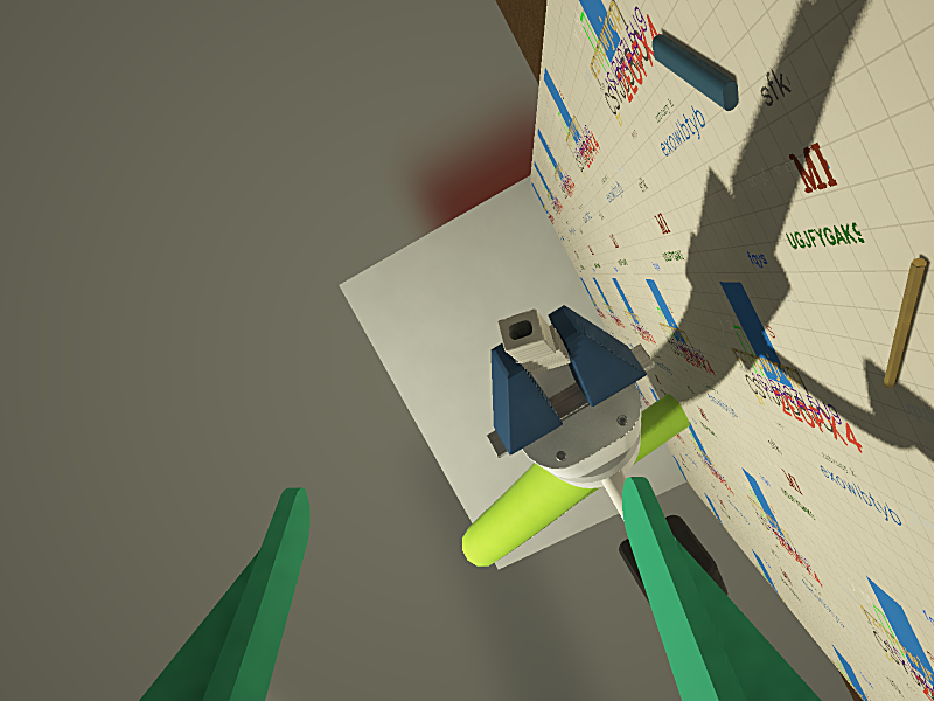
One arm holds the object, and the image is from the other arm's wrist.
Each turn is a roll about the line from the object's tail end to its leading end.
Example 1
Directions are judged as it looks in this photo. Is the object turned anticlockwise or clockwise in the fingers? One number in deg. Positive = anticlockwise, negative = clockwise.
-16
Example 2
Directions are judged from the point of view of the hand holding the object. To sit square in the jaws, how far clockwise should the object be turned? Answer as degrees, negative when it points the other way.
16
